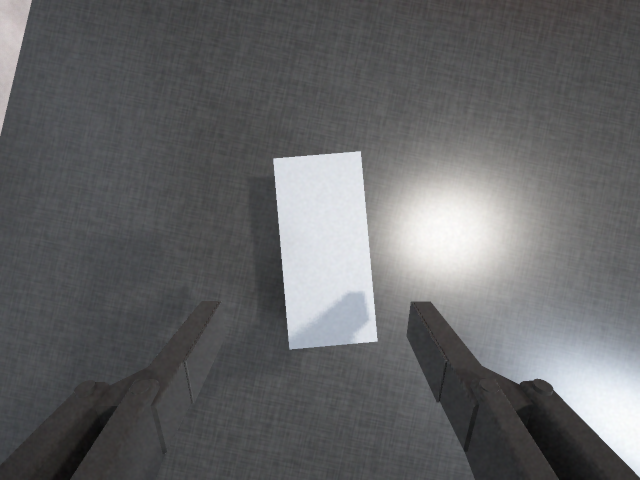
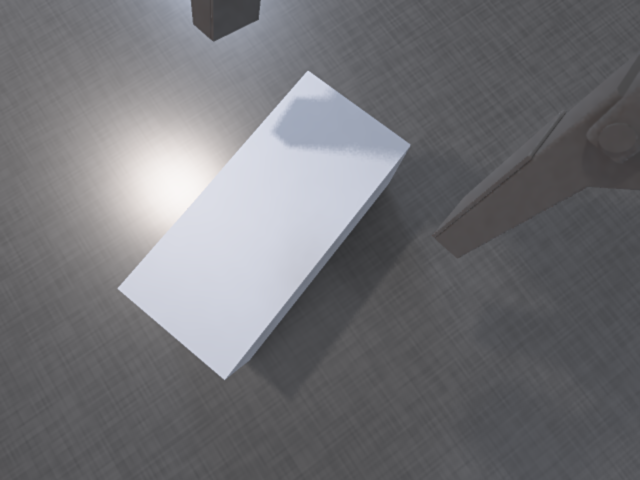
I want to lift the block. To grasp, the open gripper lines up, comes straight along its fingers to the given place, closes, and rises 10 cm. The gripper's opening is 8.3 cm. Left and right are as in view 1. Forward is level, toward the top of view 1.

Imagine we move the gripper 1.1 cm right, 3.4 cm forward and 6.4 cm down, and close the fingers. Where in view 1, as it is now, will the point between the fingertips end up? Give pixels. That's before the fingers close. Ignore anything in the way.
[332, 243]

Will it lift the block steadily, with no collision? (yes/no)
yes
